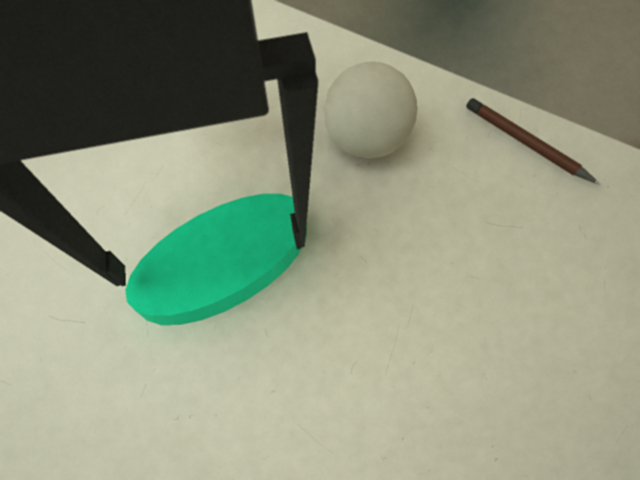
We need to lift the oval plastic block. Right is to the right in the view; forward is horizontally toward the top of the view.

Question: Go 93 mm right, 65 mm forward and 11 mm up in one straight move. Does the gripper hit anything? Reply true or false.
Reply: false
